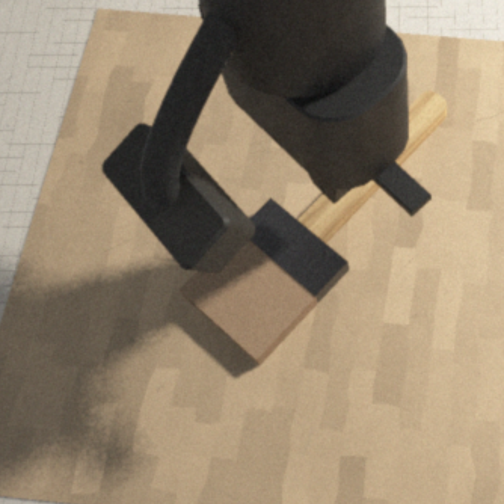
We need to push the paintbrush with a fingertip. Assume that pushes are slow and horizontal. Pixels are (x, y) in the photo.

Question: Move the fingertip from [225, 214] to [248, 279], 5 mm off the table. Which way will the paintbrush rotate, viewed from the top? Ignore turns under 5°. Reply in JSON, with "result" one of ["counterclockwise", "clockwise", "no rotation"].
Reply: {"result": "counterclockwise"}
